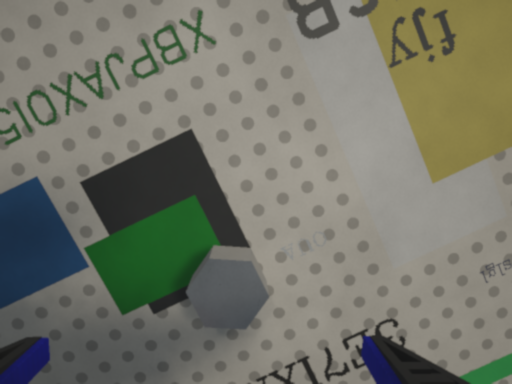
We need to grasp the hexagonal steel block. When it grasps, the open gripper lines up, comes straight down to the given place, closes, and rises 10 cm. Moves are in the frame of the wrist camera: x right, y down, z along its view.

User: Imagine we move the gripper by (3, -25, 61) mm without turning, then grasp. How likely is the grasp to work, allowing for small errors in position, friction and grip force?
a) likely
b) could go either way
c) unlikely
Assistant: c
